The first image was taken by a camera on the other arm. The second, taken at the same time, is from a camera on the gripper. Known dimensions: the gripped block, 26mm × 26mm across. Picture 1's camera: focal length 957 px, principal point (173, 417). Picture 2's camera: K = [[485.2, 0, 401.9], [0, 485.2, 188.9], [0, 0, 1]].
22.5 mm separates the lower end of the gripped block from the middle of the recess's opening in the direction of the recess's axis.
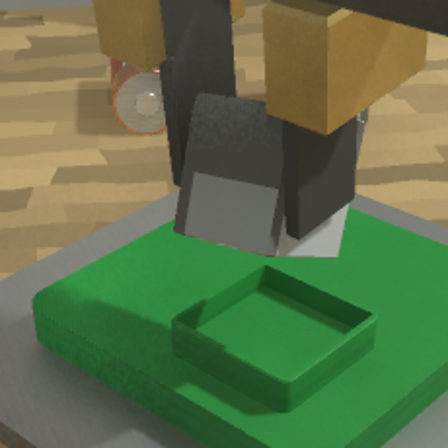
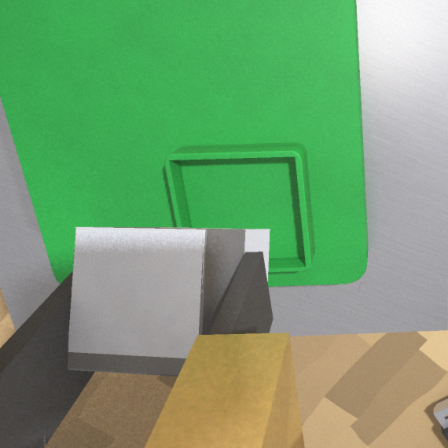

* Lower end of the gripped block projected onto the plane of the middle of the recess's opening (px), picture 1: (252, 330)
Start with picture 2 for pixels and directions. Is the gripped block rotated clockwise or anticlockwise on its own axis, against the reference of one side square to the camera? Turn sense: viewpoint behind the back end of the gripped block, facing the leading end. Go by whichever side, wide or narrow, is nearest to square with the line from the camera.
Clockwise
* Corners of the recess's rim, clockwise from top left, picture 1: (175, 319), (265, 264), (373, 313), (285, 378)
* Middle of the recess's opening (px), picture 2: (240, 216)
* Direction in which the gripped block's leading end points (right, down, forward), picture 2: [0.12, 0.08, 0.99]
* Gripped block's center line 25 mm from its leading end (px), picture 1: (277, 128)
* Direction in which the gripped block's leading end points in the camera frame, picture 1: [-0.16, 0.95, 0.28]
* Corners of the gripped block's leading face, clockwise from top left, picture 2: (170, 229), (268, 230), (264, 338), (164, 333)
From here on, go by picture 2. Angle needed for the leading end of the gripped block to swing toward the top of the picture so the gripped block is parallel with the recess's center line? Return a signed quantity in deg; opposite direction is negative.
24
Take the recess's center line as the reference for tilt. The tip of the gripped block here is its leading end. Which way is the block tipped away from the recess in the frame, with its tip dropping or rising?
dropping
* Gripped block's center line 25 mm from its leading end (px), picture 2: (150, 297)
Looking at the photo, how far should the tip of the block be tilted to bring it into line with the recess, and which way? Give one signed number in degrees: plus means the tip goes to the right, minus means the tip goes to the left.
-9°
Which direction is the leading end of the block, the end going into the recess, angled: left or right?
right
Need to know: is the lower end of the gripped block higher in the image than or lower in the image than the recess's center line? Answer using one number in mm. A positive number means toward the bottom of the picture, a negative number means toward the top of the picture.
8
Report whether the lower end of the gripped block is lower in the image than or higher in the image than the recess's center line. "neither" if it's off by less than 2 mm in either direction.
Lower
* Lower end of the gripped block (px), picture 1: (255, 246)
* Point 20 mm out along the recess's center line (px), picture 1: (279, 243)
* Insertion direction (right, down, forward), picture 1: [0.02, 0.76, 0.65]
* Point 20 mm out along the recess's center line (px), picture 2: (217, 248)
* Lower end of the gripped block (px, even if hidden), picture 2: (216, 282)
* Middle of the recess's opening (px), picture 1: (274, 316)
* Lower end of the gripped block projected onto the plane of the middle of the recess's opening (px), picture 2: (242, 241)
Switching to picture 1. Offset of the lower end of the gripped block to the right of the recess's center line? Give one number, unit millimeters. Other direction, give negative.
-5
